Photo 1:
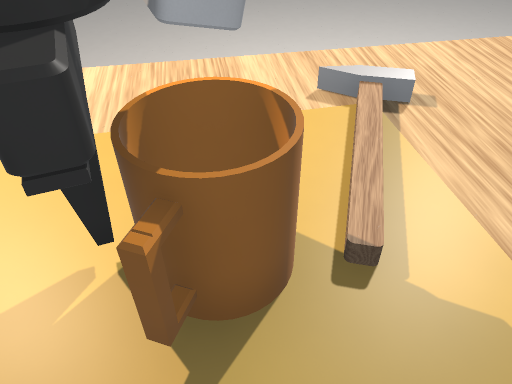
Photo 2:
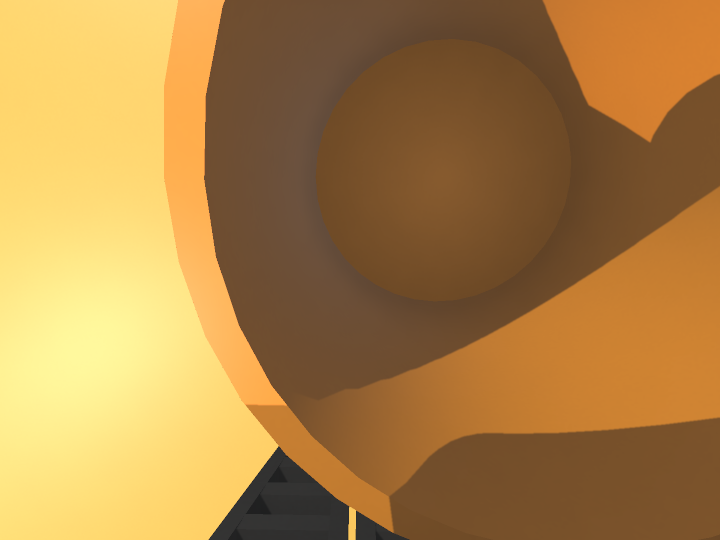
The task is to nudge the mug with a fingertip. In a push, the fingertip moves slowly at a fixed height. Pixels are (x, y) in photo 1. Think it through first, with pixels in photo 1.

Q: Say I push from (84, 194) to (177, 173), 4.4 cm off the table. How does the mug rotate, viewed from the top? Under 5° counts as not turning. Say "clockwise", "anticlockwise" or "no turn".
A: Center of mass: (212, 215)
Looking along the push, its line passes 3.7 cm left of the center of mass.
Pushing on the left turns it clockwise.
Answer: clockwise
